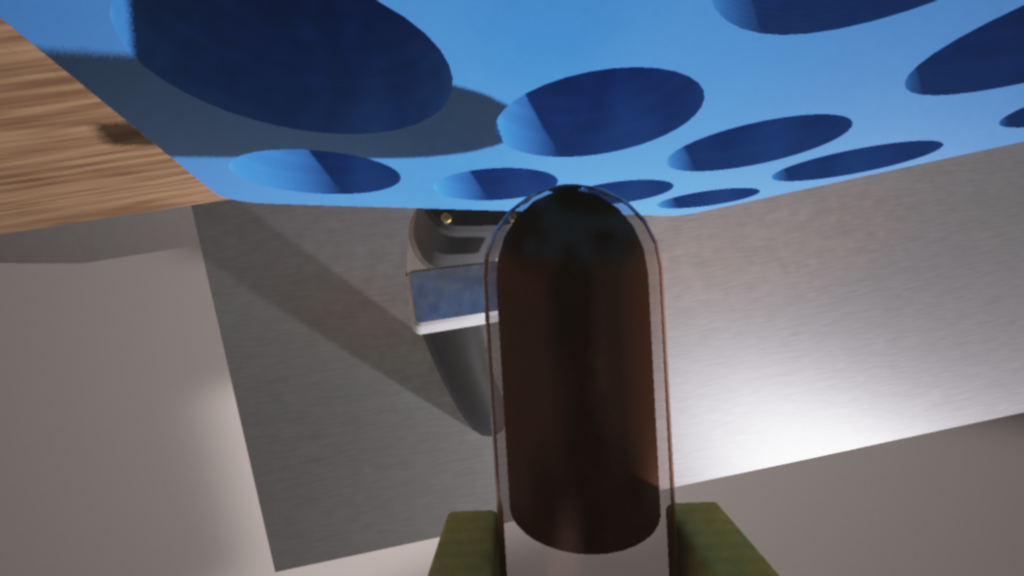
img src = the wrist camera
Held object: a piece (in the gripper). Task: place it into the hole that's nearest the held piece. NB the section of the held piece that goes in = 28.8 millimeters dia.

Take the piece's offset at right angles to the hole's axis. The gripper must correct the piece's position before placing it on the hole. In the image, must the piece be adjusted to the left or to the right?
To the right
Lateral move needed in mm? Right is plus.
5 mm
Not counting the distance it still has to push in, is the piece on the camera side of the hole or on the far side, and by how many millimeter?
On the far side, 1 mm.
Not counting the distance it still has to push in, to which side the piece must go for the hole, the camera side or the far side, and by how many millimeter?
To the camera side, 1 mm.
